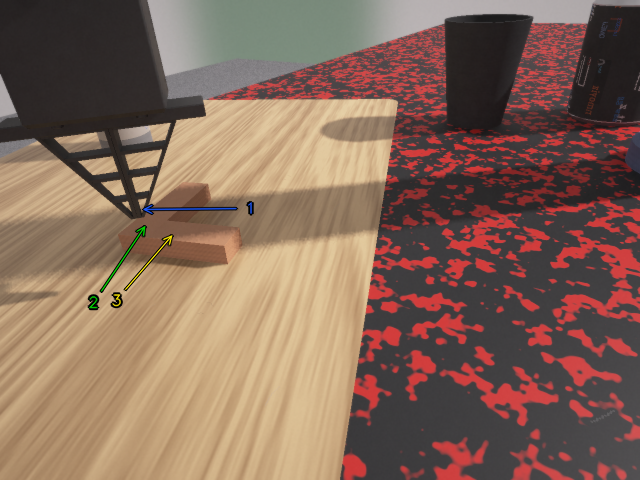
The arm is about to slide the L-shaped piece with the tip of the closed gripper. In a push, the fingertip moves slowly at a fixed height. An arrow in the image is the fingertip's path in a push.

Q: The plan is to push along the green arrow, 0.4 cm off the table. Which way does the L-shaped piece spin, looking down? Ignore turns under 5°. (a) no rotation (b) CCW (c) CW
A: c

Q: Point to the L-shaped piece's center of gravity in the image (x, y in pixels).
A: (179, 224)
